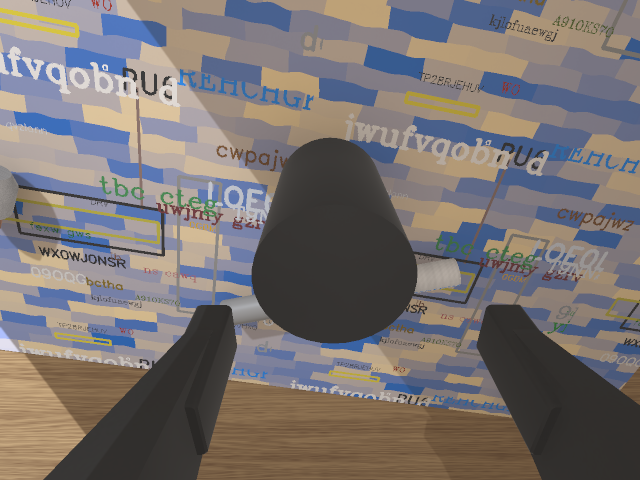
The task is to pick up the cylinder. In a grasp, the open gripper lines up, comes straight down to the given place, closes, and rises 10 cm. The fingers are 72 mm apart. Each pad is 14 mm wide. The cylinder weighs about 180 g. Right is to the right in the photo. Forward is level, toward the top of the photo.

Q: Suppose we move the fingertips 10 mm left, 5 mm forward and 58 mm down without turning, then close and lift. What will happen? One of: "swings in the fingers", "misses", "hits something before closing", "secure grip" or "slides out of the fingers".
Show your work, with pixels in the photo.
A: Open fingertips: [239, 226] and [408, 225]
Their height above the table: 45 mm
Way in: clear.
The fingers overlap it by 42 mm from their tips.
Width at the pads: 53 mm
Once gripped, the pads press on it head-on.
Weight: about 180 g
Center of mass: [331, 223], 1 mm horizontally from the middle of where it's gripped
The pads can hold that.
Answer: secure grip

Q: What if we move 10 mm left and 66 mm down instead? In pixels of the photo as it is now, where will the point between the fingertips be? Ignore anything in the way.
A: [322, 227]

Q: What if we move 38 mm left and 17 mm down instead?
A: [240, 292]

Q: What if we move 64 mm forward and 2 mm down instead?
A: [370, 92]

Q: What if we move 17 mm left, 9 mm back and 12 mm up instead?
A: [298, 379]

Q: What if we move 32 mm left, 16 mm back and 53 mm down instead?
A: [272, 274]

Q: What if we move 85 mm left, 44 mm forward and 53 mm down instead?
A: [118, 134]

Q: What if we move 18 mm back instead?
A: [354, 369]

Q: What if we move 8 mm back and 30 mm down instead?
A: [349, 287]
